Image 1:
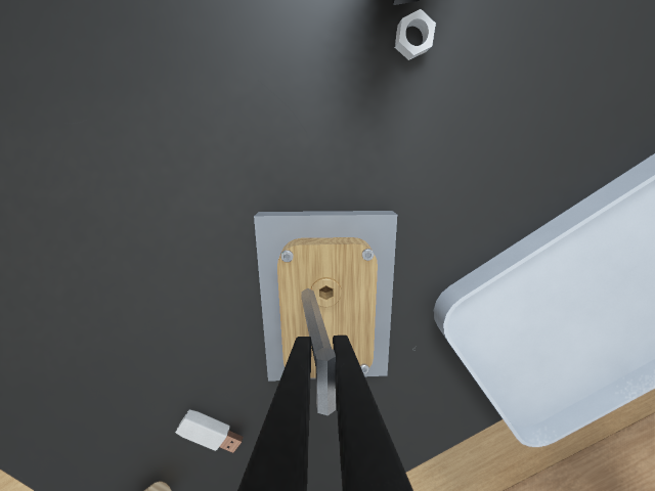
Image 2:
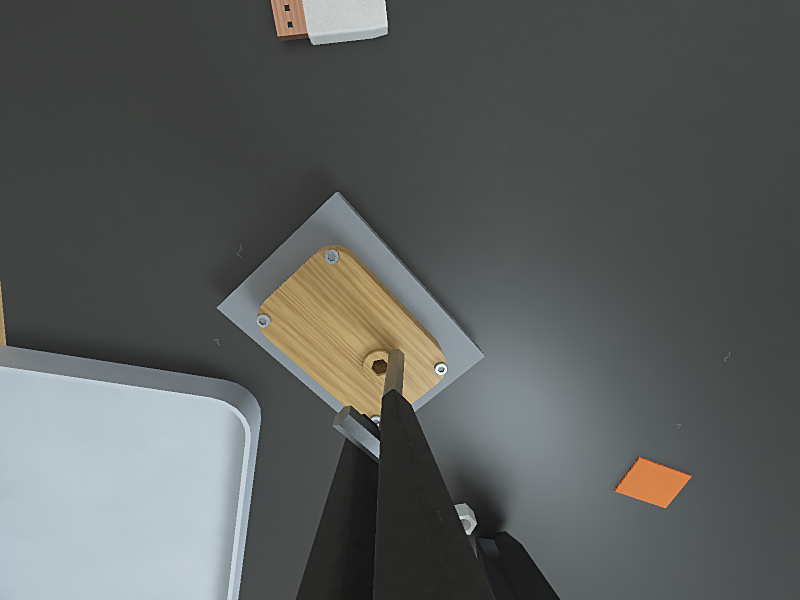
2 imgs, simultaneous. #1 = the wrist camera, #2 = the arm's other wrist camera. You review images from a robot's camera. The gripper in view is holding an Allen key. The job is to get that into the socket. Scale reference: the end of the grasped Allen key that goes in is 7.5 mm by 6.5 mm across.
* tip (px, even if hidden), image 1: (307, 294)
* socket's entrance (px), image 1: (326, 293)
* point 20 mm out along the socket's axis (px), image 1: (327, 313)
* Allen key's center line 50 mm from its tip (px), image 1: (323, 354)
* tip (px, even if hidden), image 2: (396, 354)
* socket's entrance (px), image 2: (380, 367)
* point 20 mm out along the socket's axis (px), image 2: (380, 392)
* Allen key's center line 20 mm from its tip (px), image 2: (393, 382)
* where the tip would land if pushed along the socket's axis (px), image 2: (396, 354)
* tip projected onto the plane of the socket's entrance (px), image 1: (307, 293)
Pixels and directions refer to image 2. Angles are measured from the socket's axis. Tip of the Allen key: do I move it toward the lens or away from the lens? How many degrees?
Away from the lens, 5.6°
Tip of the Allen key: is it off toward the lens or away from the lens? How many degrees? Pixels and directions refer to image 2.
Toward the lens, 5.6°
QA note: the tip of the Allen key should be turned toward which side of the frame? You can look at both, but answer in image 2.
Left
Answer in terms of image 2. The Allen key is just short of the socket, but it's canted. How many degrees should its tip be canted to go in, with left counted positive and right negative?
+6.4°
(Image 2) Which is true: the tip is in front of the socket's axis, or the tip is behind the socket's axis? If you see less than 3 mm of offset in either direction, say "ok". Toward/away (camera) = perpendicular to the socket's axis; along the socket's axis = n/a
in front
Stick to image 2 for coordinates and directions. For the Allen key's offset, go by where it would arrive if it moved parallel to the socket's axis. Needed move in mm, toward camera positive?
-6 mm
